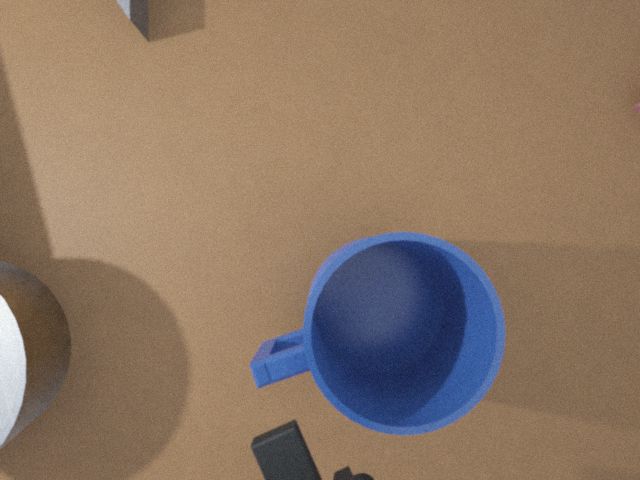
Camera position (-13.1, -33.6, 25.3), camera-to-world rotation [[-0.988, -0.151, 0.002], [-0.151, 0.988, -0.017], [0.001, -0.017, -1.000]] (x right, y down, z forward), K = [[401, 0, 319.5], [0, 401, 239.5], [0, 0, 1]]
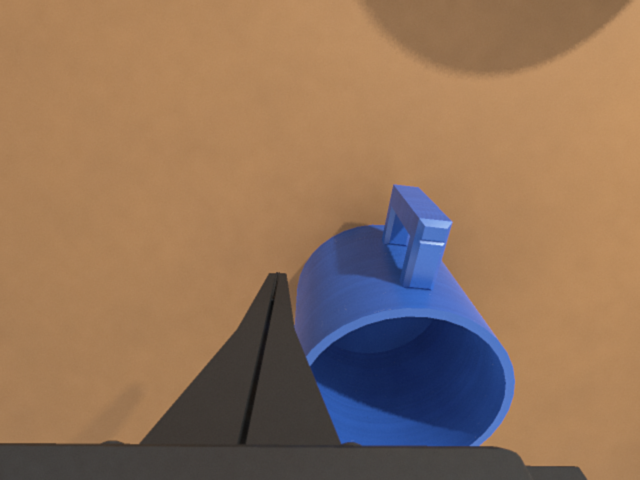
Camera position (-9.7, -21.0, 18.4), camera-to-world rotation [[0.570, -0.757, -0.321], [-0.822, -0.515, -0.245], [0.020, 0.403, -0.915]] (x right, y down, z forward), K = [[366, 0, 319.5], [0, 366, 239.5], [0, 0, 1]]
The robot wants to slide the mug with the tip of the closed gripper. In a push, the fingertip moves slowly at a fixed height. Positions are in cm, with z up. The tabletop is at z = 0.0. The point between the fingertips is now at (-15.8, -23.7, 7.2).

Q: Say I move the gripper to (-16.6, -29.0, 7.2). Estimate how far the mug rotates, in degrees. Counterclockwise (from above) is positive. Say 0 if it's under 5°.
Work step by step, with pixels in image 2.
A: The push goes from (278, 280) to (382, 362).
In image 2, it goes mostly right.
The center of mass is at (383, 319). Projected to the push's height, it's at (400, 377).
The push's line passes through the center of mass.
Pushing right, through the center of mass, slides it with almost no turn.
Answer: 0

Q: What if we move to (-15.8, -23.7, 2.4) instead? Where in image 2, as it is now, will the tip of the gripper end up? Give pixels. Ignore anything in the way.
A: (286, 229)

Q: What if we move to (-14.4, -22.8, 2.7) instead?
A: (286, 198)

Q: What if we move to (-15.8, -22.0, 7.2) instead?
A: (237, 257)

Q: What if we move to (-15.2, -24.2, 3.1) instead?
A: (301, 232)
